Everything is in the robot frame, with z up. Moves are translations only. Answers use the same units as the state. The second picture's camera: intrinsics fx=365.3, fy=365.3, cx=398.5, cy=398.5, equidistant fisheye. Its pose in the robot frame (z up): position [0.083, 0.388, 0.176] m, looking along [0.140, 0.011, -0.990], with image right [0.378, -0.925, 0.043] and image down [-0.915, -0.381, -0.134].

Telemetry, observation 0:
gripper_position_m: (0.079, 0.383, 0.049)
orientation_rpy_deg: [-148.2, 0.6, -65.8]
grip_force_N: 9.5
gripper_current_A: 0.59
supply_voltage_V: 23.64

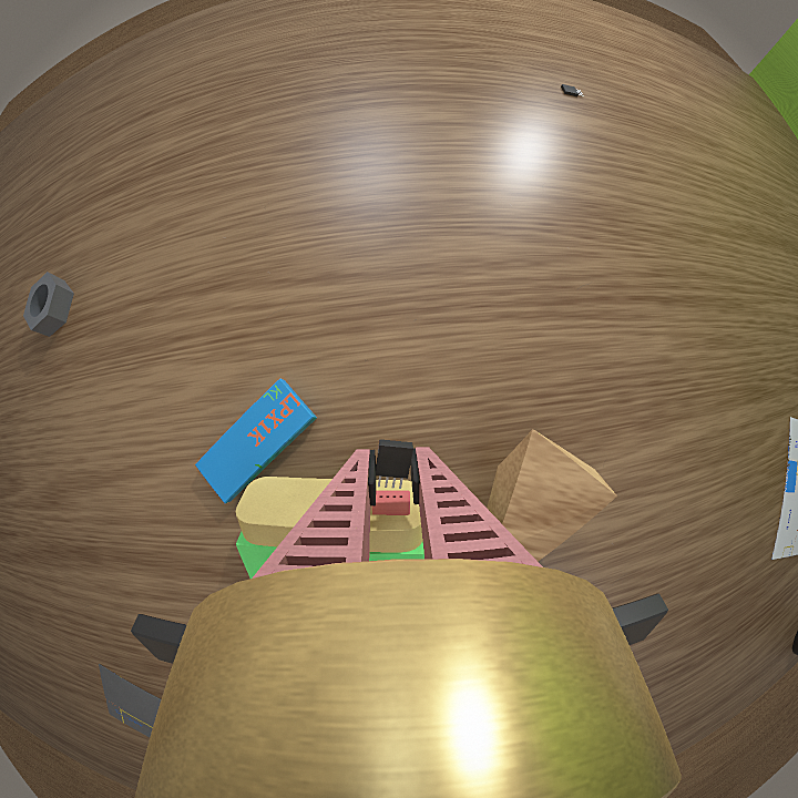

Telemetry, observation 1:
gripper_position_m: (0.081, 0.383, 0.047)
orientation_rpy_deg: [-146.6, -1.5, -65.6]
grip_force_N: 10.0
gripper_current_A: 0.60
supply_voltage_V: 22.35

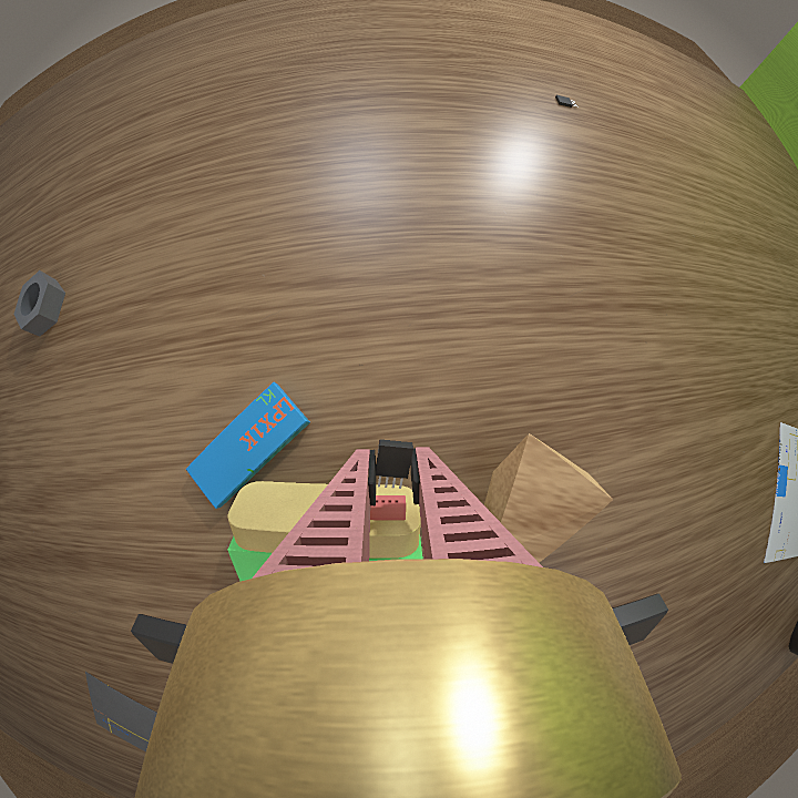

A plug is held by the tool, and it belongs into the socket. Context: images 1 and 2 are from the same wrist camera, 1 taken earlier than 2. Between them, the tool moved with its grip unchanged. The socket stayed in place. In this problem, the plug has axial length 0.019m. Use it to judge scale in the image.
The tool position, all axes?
(0.081, 0.383, 0.047)
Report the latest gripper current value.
0.60 A
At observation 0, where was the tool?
(0.079, 0.383, 0.049)
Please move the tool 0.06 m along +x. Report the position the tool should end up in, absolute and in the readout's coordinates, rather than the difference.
(0.141, 0.383, 0.047)
